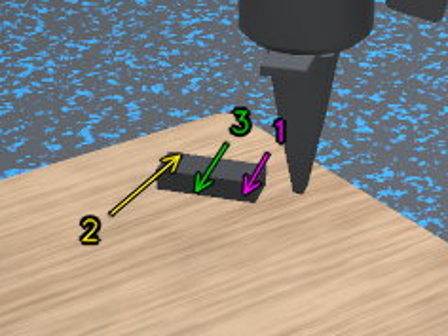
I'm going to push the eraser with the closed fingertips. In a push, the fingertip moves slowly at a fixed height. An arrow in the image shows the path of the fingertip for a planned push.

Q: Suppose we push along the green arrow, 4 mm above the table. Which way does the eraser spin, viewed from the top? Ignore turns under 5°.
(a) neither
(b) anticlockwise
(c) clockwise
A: b
